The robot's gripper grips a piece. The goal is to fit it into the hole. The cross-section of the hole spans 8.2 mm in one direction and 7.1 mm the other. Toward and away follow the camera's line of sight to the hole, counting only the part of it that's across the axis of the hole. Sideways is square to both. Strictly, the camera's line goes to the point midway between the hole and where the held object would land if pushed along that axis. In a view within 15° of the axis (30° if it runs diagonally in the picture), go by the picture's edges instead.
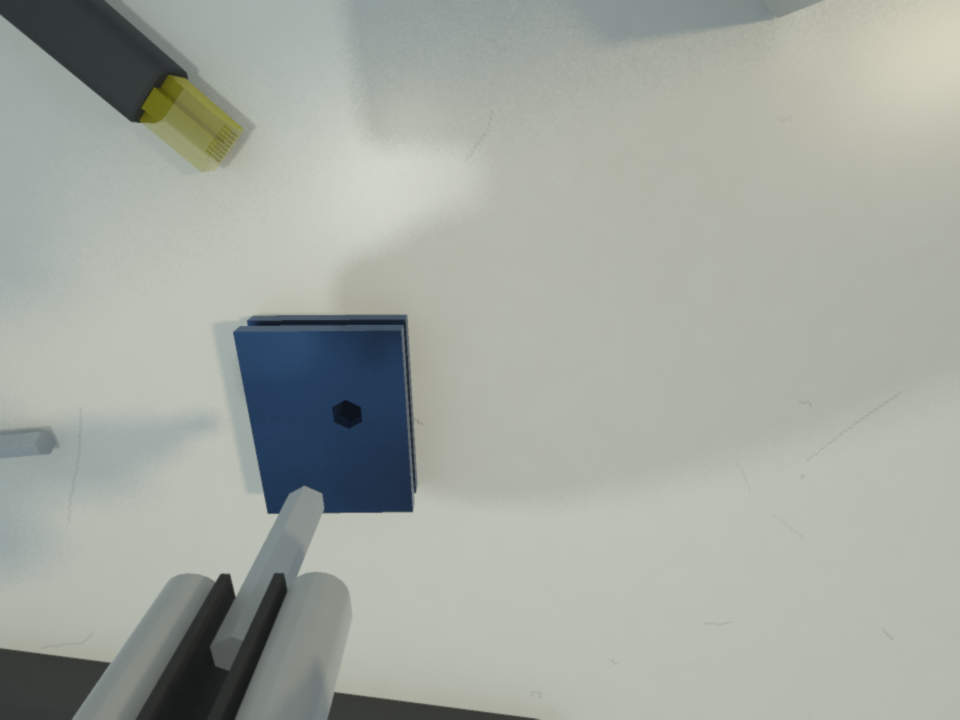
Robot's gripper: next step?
It's lined up and straight, so push it straight in.
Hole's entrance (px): (347, 414)
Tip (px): (306, 501)
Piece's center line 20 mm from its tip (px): (269, 581)
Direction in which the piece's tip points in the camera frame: [-0.02, -0.38, 0.93]
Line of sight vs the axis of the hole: 31°
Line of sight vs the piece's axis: 40°
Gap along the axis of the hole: 35 mm
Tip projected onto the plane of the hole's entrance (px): (347, 414)
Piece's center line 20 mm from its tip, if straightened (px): (269, 582)
